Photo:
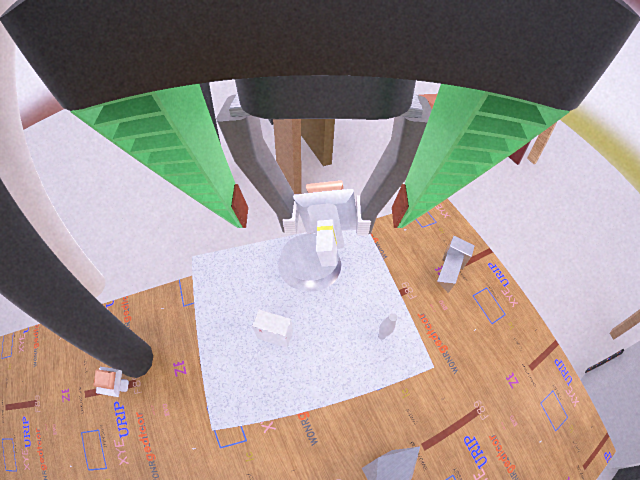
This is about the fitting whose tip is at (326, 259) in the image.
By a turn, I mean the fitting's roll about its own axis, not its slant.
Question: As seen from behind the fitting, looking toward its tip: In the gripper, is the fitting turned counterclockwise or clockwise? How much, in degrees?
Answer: clockwise, 10°

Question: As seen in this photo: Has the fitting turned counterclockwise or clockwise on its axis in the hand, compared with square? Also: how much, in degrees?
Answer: counterclockwise, 10°

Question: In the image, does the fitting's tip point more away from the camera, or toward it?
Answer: toward

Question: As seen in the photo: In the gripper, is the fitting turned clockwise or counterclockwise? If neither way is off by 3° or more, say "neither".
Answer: counterclockwise
